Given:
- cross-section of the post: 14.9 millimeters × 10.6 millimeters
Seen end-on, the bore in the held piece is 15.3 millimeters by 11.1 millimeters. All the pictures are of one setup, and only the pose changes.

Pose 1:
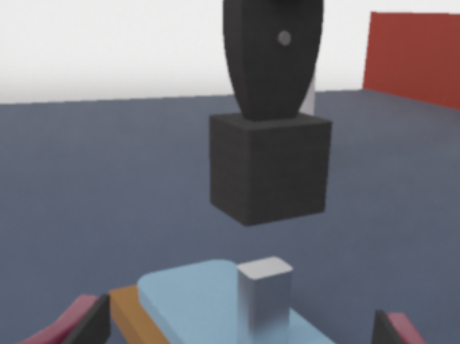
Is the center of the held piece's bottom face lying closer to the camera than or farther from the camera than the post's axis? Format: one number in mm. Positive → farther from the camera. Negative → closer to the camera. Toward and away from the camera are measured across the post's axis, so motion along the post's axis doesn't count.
0.1
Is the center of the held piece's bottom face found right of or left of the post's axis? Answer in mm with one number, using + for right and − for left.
-0.1
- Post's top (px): (264, 267)
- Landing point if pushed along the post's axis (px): (264, 267)

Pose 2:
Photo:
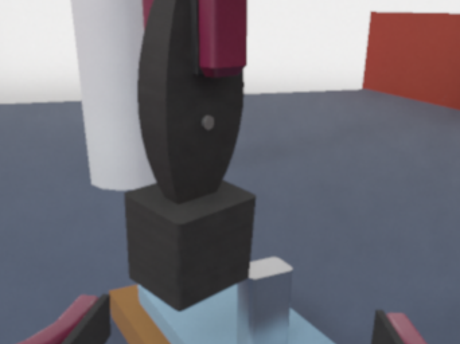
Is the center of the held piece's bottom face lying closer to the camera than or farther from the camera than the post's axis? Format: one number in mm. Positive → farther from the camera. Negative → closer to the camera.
-12.7
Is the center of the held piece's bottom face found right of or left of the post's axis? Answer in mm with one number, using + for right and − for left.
-21.7
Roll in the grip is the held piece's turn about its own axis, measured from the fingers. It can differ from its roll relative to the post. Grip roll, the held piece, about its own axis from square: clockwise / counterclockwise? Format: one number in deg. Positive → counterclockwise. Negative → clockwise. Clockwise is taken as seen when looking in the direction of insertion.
0
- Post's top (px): (264, 267)
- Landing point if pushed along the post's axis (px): (190, 286)

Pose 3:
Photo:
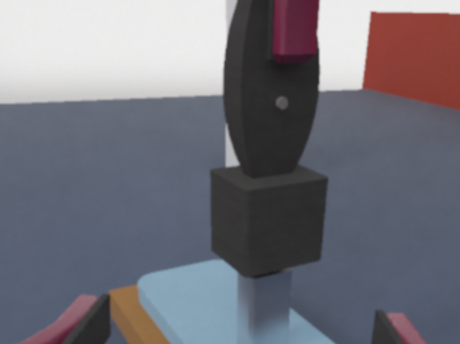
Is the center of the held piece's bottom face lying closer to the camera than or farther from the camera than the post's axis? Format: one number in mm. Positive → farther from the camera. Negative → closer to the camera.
0.0
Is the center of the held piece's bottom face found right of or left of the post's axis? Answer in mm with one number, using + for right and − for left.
0.0
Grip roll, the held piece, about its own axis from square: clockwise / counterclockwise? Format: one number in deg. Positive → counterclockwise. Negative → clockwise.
0
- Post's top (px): (264, 267)
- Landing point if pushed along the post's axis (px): (264, 267)

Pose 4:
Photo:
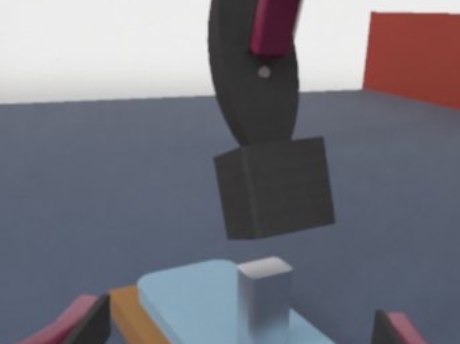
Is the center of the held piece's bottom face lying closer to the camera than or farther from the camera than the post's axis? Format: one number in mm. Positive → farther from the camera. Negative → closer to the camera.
2.7
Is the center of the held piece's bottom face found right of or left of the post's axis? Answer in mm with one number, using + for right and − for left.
4.2
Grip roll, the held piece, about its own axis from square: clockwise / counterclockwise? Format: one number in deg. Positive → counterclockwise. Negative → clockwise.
1
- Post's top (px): (264, 267)
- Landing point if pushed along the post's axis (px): (278, 264)
